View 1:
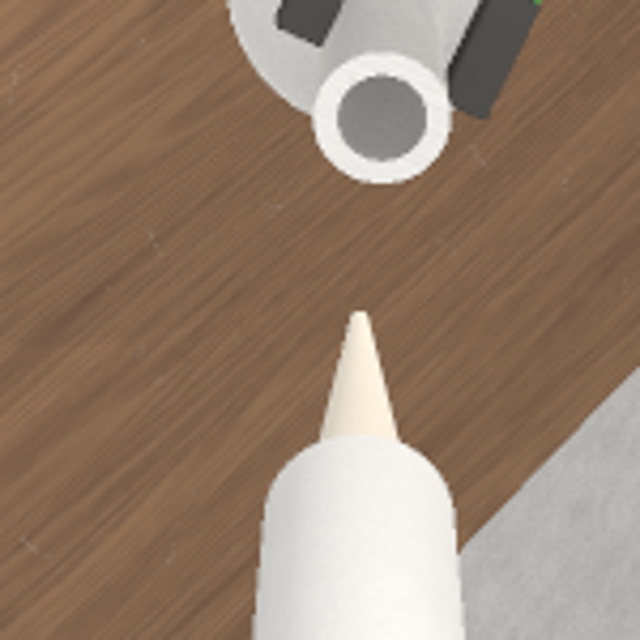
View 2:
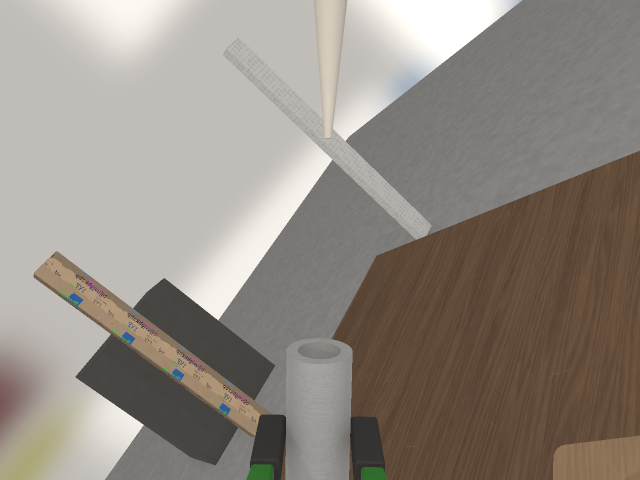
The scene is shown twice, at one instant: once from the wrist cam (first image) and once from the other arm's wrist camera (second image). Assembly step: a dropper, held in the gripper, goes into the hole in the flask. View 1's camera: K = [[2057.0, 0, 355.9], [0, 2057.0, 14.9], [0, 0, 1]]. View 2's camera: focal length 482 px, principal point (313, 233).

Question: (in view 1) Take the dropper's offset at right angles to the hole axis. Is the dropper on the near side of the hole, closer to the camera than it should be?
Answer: No
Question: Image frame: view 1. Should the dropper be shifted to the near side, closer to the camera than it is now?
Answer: Yes
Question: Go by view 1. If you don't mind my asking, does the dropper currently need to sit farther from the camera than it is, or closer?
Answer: closer
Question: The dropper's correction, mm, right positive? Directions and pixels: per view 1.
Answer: 3 mm
